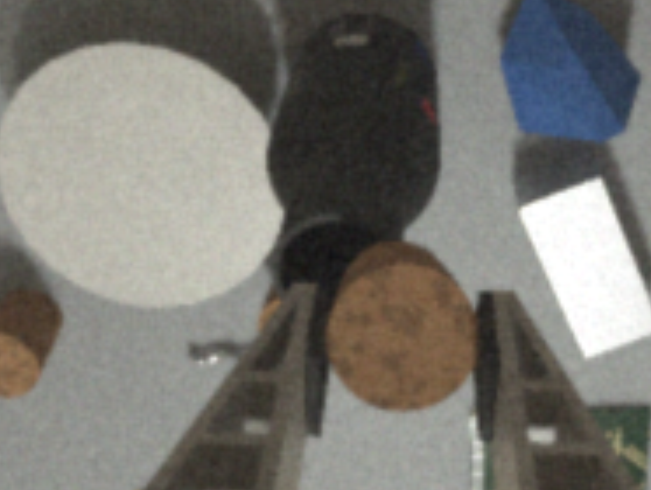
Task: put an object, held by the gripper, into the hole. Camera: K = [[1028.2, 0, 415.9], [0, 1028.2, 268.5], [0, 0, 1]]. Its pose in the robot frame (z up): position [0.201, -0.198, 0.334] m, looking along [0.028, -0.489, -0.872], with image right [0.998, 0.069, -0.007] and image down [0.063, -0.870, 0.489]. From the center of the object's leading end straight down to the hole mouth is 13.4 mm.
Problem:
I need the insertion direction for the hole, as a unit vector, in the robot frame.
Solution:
[0.00, 0.00, -1.00]
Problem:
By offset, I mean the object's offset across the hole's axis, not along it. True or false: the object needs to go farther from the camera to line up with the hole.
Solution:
True
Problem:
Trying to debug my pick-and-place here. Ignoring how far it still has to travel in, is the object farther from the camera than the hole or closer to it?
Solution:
Closer
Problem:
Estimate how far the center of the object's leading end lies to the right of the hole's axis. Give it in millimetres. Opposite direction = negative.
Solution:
12
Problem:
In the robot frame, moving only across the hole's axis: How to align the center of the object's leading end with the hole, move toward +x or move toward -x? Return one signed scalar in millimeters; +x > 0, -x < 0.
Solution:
-12
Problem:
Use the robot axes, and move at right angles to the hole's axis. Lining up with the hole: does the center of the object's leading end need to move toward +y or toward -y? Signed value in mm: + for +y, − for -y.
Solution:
-4
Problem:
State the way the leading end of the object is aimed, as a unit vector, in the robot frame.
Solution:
[-0.04, -0.30, -0.95]
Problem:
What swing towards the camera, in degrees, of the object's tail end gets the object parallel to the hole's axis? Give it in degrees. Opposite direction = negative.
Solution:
-18
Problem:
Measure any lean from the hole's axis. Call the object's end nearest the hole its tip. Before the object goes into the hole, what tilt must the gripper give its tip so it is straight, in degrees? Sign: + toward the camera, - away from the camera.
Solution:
+18°
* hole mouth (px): (336, 273)
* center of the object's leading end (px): (396, 295)
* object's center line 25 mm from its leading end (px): (402, 331)
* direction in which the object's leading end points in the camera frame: [-0.06, -0.21, 0.98]
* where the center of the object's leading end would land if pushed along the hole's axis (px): (398, 260)
